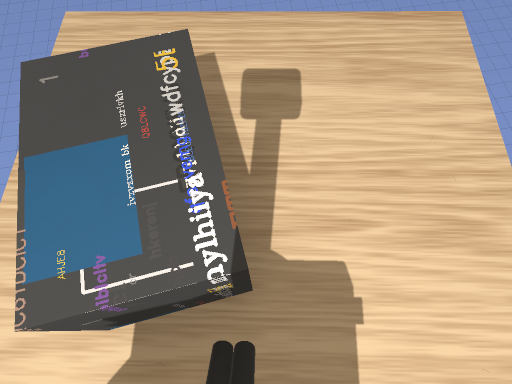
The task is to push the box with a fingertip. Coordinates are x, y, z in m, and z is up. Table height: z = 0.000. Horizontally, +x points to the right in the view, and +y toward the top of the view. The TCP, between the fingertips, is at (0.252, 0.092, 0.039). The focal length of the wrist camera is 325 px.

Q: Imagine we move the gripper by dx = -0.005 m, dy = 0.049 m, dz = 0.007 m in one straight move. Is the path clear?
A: No

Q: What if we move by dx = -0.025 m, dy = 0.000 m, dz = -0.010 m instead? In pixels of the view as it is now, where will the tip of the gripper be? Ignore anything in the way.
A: (174, 349)
